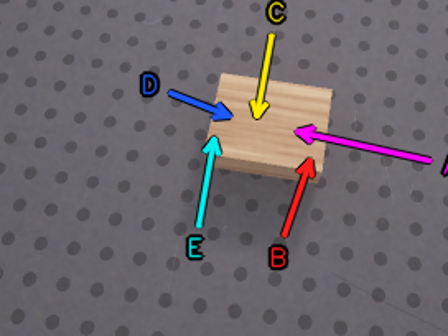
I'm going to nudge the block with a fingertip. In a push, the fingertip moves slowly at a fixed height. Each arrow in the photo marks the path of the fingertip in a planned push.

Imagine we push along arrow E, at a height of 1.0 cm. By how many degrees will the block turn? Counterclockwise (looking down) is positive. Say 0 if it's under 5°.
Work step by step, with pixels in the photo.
The push goes from (198, 225) to (214, 139).
In the photo, it goes mostly up.
The center of mass is at (269, 128).
The push's line passes left of the center of mass.
Pushing up, left of the center of mass, turns it clockwise.
Answer: -25
